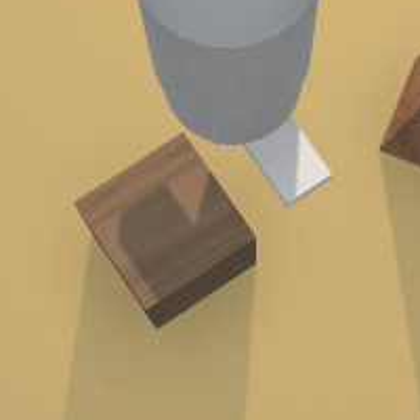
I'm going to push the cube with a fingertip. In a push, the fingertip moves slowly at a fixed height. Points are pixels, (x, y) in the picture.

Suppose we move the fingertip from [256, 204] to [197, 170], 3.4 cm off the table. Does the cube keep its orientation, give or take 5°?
No

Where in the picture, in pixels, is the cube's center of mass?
[169, 234]

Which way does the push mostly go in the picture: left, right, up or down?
left
